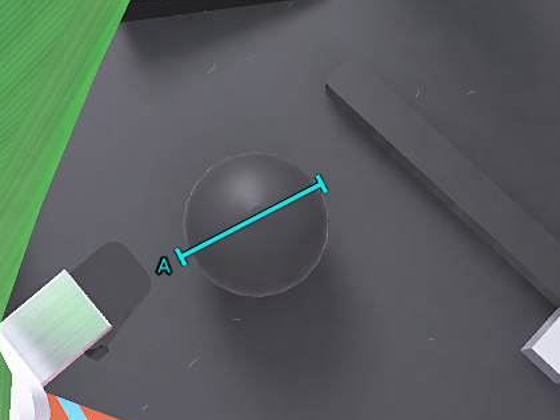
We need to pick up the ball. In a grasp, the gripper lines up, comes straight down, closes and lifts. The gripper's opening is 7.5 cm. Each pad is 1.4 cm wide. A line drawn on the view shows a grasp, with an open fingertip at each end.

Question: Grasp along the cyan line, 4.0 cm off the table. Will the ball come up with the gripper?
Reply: Yes
